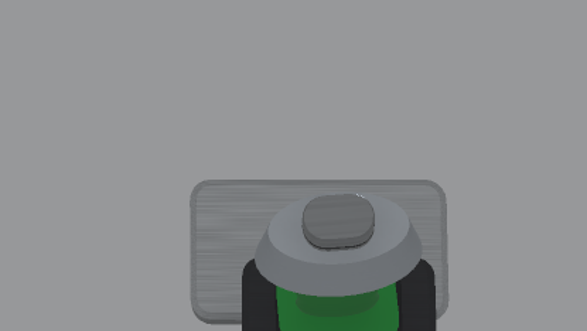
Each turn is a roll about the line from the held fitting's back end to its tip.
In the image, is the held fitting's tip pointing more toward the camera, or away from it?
Toward

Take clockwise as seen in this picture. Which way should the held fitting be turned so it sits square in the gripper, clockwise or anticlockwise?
Clockwise

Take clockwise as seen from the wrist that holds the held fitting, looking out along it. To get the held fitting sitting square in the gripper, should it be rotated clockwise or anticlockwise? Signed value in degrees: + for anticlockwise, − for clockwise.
+5
